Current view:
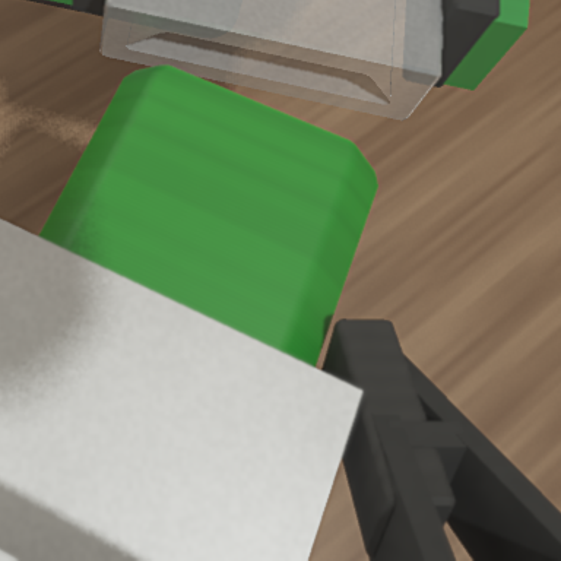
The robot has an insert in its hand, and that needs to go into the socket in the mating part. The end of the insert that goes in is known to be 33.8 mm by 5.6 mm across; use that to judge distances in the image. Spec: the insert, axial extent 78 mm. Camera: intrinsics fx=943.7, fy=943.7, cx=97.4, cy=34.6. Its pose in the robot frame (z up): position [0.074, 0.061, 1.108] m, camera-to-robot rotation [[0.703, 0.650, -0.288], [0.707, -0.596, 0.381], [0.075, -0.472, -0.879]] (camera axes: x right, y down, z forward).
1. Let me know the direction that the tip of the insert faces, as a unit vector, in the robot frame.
[-0.33, 0.94, -0.03]
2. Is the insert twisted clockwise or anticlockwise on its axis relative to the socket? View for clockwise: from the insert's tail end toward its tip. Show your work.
Across its tip, its midline runs from (137, 63) to (377, 163)
Matched to the socket, that would run from (138, 60) to (375, 166)
So it's rolled about 3° anticlockwise
=> Anticlockwise
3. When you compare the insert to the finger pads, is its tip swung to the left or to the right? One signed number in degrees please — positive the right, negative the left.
26
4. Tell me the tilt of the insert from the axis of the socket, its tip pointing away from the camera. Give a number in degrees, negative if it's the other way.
2
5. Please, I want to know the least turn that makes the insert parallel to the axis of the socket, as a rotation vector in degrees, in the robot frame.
[-1, 0, 14]
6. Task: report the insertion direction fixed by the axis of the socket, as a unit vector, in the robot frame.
[-0.54, 0.84, -0.04]
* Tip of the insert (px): (254, 112)
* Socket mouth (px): (261, 65)
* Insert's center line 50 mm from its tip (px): (71, 523)
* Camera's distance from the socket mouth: 12.1 cm
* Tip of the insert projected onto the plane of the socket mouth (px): (260, 65)
